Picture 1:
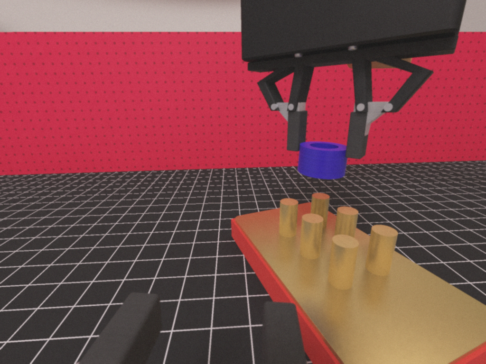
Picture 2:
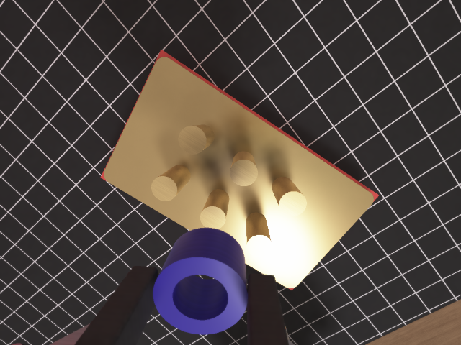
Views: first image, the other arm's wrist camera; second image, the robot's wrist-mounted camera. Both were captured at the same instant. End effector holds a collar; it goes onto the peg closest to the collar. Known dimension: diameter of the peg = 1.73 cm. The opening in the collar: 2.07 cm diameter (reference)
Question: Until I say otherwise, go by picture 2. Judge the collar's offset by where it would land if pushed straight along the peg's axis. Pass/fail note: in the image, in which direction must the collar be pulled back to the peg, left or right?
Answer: Left

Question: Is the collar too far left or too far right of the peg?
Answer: right

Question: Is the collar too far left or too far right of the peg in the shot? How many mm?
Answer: Right, 3.5 mm
